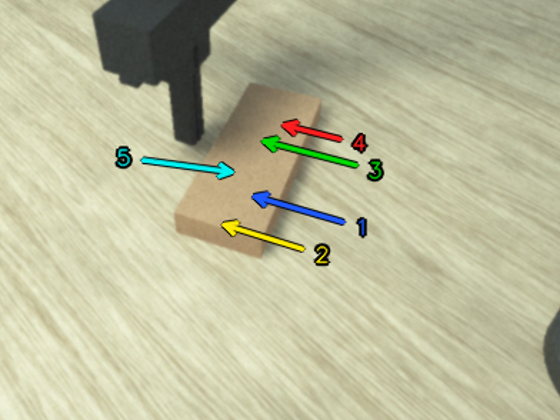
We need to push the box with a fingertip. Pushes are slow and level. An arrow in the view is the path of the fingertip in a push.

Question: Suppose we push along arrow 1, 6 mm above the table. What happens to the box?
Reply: It slides, and turns clockwise by about 20° (seen from above).
